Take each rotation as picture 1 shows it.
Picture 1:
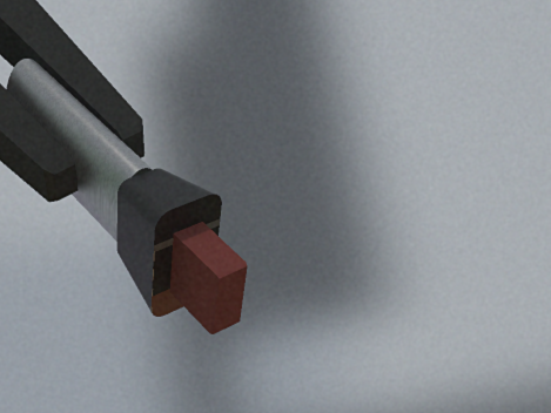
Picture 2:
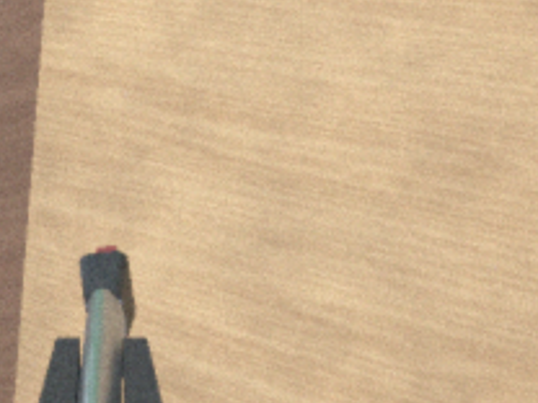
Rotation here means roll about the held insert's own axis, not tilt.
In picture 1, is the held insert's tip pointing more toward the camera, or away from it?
toward
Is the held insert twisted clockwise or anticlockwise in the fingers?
clockwise
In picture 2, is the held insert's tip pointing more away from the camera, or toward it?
away
